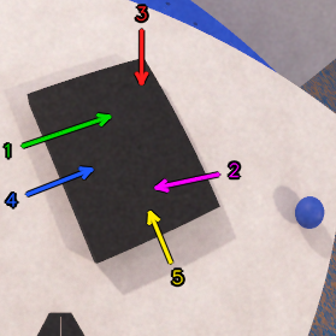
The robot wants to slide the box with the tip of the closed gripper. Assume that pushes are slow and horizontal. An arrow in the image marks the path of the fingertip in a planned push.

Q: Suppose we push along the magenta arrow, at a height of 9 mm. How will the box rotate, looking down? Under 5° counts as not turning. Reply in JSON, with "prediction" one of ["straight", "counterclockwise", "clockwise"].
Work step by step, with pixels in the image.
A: The push goes from [218, 174] to [156, 187].
In the image, it goes mostly left.
The center of mass is at [123, 151].
The push's line passes below the center of mass.
Pushing left, below the center of mass, turns it clockwise.
Answer: {"prediction": "clockwise"}
